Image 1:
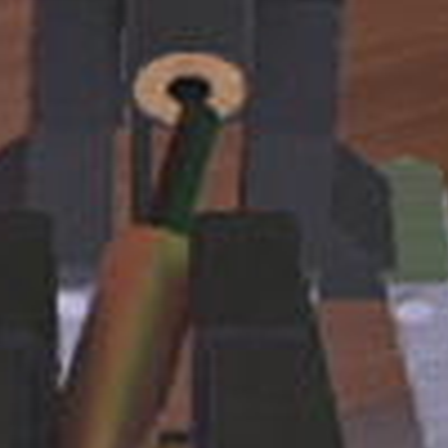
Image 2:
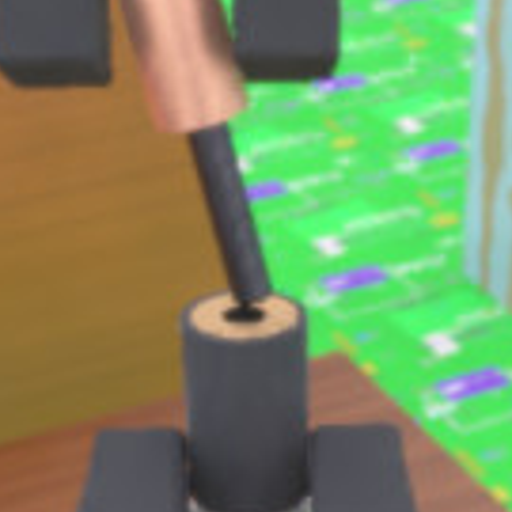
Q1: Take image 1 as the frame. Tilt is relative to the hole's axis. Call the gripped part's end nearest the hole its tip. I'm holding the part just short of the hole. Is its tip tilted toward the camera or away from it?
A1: Away from the camera.

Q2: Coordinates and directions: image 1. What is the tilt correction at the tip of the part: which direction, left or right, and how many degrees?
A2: Left, 13°

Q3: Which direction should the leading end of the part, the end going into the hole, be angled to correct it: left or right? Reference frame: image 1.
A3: left

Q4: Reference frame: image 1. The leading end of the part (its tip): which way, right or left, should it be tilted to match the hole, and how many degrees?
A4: Left, 13°

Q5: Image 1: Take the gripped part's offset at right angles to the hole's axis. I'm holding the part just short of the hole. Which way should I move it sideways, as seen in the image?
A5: Left.

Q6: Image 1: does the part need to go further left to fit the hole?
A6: yes
